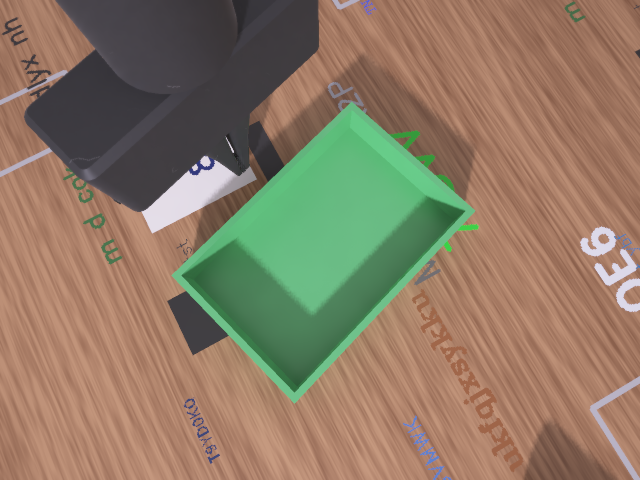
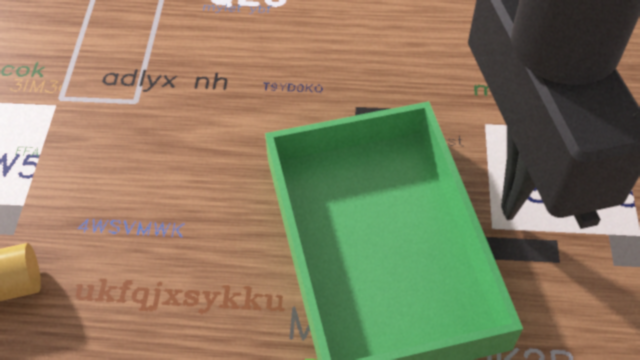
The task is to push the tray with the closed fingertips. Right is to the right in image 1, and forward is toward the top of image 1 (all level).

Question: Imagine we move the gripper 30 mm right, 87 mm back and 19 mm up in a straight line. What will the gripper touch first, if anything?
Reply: The tray
